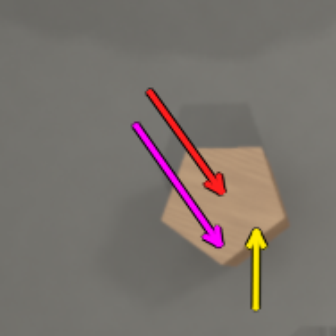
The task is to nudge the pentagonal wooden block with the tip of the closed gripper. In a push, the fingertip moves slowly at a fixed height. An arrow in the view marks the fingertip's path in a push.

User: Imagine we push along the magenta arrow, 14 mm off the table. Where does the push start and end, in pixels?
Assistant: From (135, 125) to (219, 244)

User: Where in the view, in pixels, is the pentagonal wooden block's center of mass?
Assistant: (230, 204)

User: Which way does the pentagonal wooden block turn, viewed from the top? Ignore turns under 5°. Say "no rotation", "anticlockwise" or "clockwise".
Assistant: anticlockwise
